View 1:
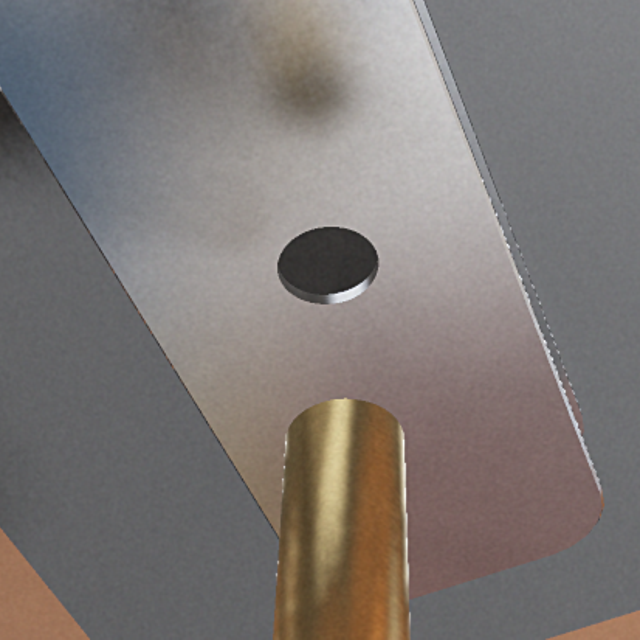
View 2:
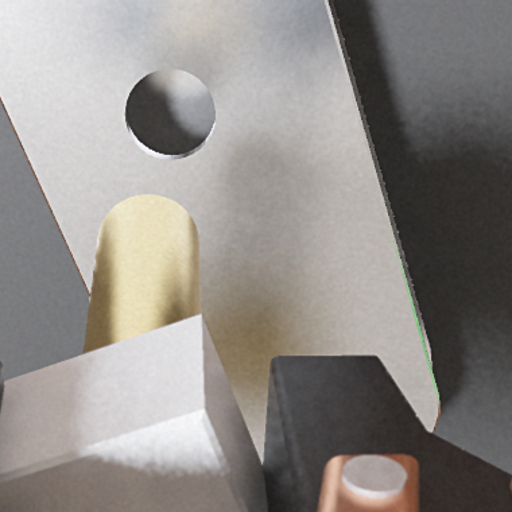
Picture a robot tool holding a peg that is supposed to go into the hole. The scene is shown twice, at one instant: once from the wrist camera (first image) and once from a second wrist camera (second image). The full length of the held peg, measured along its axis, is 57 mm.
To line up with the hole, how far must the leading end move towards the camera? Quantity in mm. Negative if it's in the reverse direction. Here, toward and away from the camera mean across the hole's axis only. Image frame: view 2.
4.2
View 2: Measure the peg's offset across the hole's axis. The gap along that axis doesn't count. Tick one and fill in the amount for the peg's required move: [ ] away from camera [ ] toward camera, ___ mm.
Toward camera, 4.2 mm
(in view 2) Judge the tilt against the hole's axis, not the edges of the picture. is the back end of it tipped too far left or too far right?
right
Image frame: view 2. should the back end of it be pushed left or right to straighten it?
left
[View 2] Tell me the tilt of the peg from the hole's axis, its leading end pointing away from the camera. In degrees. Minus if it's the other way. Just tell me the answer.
1
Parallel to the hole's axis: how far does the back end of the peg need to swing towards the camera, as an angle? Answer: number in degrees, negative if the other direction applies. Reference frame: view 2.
-1
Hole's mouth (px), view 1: (328, 266)
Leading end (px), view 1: (345, 440)
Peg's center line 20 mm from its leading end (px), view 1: (342, 610)
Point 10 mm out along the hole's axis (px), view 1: (332, 322)
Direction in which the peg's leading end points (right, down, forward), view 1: [-0.06, -0.53, 0.85]
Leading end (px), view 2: (148, 243)
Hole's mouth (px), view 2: (170, 115)
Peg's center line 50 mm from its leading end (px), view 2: (136, 490)
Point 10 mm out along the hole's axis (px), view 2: (164, 141)
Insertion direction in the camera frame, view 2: [0.11, -0.62, 0.78]
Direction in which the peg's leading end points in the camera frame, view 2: [0.04, -0.62, 0.78]
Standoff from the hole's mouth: 32.2 mm
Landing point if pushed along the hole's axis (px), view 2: (169, 145)
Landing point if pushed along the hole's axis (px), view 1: (329, 239)
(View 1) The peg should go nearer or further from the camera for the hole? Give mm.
Further, 4.3 mm.
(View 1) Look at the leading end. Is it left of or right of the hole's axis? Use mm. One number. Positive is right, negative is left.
0.4
